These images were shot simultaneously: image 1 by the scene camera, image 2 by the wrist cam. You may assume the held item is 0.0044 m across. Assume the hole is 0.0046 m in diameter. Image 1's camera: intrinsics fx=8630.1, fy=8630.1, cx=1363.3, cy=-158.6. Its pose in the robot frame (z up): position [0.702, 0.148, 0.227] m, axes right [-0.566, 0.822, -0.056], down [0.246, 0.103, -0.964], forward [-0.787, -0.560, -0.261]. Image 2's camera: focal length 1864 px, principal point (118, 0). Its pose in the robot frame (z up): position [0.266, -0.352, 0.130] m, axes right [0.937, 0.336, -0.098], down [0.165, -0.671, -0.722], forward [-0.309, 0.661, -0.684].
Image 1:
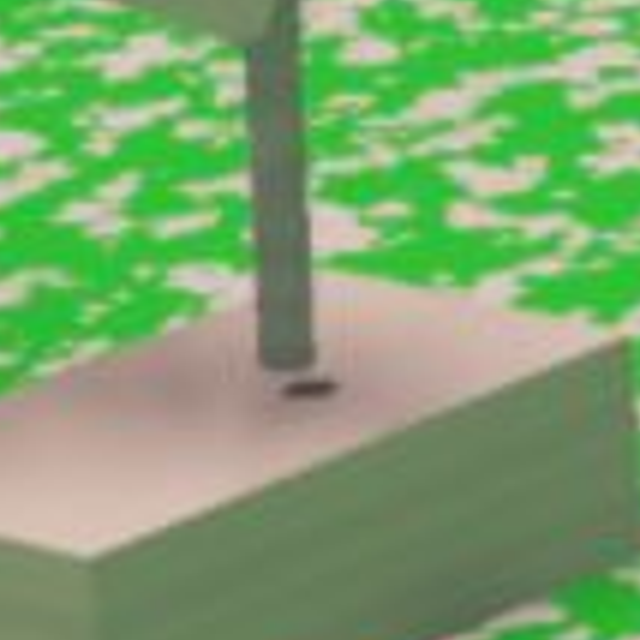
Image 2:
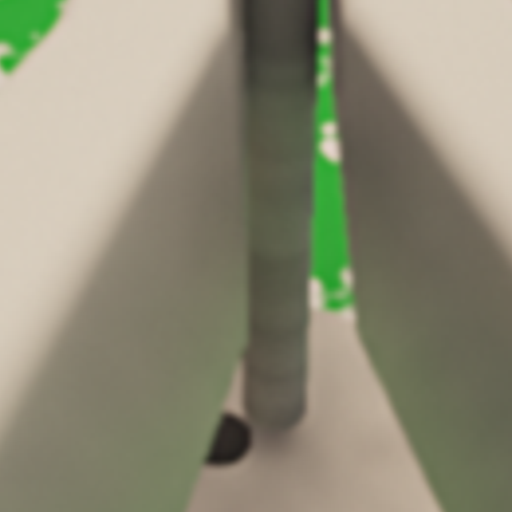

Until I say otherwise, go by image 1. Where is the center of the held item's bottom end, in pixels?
(287, 365)
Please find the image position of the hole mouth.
(310, 389)
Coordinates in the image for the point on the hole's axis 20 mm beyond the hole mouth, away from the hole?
(286, 140)
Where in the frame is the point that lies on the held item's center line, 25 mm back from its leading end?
(272, 57)
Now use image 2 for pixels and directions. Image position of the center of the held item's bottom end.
(274, 408)
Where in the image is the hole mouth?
(219, 438)
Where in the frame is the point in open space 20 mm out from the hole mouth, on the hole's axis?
(200, 259)
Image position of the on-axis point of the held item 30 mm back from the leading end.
(280, 82)
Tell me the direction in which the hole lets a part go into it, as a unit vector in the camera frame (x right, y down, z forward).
[0.10, 0.72, 0.68]
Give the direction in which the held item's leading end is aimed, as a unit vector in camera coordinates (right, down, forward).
[0.04, 0.77, 0.63]
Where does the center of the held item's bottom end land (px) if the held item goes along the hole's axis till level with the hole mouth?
(276, 435)
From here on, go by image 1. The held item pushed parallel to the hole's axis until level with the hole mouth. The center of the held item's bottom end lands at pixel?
(291, 406)
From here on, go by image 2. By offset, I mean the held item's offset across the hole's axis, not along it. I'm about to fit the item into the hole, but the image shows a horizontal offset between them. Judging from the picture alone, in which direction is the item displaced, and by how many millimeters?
Right, 4.0 mm.
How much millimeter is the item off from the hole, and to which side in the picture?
4.0 mm to the right
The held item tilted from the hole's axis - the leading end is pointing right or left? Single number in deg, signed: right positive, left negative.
-3
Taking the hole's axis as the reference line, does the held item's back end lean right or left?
Right
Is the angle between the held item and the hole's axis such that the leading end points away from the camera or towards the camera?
Towards
